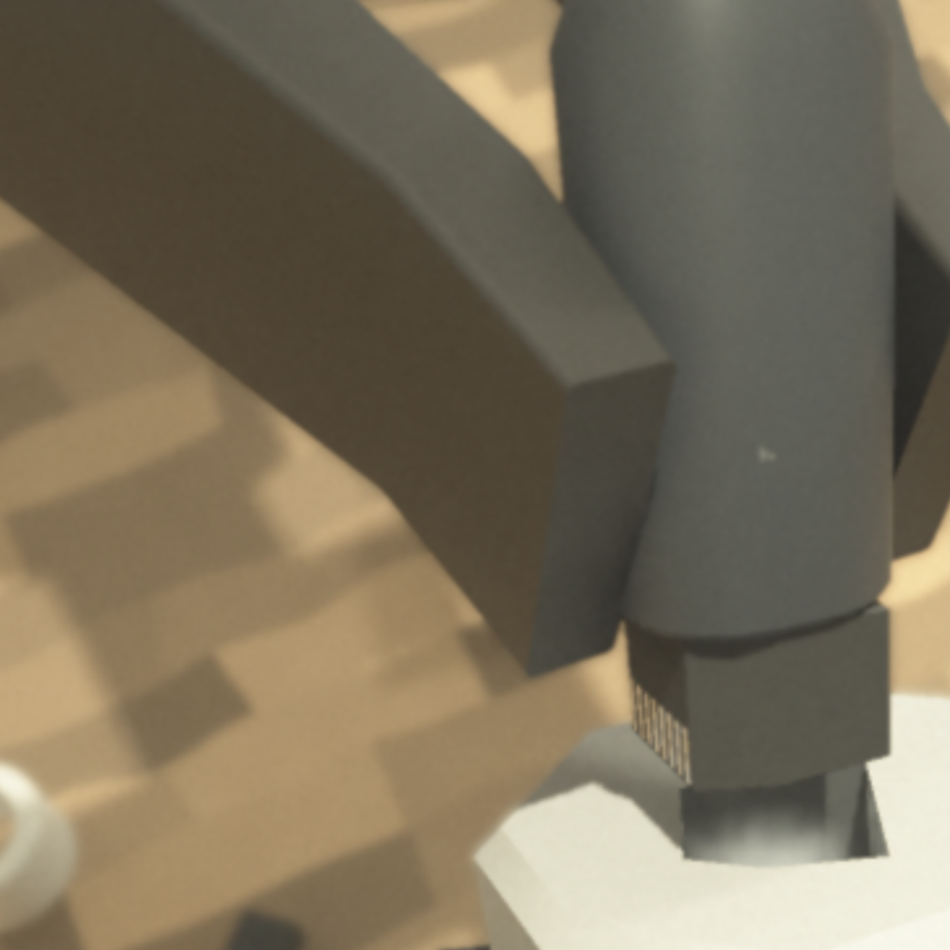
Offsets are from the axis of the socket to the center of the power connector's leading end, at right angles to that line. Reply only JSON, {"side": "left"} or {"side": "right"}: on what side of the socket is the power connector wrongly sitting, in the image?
{"side": "left"}

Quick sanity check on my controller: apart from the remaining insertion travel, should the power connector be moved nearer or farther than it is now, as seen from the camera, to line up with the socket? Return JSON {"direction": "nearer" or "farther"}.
{"direction": "farther"}

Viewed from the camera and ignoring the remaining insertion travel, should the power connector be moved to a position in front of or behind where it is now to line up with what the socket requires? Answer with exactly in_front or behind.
behind

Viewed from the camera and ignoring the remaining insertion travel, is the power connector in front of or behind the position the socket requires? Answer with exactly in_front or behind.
in_front

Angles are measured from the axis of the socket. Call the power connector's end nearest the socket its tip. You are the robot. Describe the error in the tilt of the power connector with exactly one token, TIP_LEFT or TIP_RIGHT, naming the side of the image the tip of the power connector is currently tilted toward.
TIP_LEFT

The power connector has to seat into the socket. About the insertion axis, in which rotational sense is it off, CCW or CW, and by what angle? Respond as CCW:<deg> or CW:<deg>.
CCW:23

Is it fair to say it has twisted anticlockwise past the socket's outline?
Yes

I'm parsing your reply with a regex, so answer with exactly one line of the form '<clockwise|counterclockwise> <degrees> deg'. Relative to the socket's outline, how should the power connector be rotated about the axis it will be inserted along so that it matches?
clockwise 23 deg
